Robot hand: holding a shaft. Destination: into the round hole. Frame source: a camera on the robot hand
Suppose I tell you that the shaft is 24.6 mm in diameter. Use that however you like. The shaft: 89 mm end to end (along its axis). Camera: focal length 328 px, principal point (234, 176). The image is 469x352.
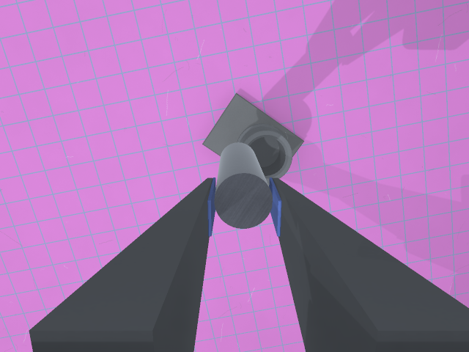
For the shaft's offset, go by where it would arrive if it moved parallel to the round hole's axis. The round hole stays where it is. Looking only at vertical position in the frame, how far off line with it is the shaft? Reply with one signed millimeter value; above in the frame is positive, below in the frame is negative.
+1.4 mm
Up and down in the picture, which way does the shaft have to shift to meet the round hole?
Down
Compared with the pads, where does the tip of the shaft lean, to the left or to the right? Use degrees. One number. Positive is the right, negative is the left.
-1
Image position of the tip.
(238, 160)
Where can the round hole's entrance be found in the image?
(266, 157)
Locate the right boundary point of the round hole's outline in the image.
(285, 157)
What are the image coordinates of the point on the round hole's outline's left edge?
(246, 157)
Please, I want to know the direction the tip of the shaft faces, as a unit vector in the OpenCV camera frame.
[-0.02, -0.24, 0.97]
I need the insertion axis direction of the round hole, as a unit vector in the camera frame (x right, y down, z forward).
[-0.02, -0.23, 0.97]
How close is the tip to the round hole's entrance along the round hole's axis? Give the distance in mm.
Unclear when looking along the axis: roughly 3 to 29 mm. A look from the side would settle it.
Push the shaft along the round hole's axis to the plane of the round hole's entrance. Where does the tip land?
(237, 155)
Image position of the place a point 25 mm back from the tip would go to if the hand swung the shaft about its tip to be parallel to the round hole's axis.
(239, 168)
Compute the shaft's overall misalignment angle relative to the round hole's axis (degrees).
1
